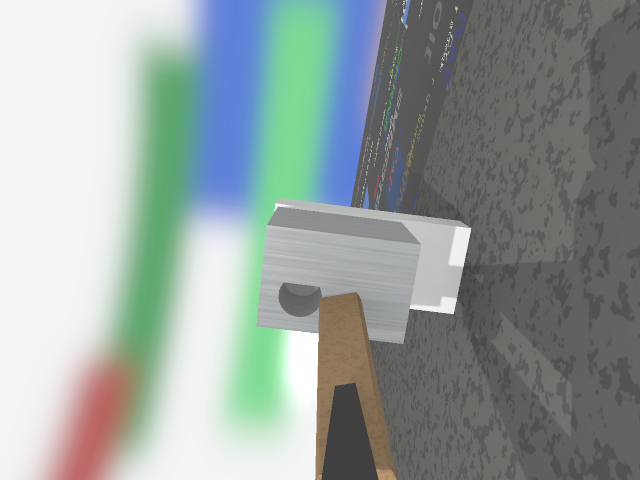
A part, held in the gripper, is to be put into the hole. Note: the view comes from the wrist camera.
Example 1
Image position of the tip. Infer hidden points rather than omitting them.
x=340, y=306

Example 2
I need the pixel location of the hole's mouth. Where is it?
x=300, y=296

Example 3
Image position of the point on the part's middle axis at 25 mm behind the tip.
x=343, y=335

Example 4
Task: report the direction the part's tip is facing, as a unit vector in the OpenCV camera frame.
[0.01, -0.27, 0.96]

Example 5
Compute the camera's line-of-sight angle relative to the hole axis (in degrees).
20

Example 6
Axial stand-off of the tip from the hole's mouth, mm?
2.3 mm

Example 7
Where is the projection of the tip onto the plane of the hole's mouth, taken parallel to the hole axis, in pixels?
x=340, y=304

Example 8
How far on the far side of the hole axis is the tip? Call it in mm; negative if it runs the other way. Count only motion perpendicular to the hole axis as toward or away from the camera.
3.0

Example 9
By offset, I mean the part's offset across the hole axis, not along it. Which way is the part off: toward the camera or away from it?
Away from the camera, 3.0 mm.

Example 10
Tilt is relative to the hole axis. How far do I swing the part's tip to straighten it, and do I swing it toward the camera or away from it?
3°, away from the camera

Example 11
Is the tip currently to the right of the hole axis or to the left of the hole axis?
right

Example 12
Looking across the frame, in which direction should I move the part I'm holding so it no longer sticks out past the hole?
To the left.

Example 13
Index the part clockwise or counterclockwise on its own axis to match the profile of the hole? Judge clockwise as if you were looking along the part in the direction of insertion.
clockwise

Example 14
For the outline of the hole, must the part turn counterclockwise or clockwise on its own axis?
clockwise
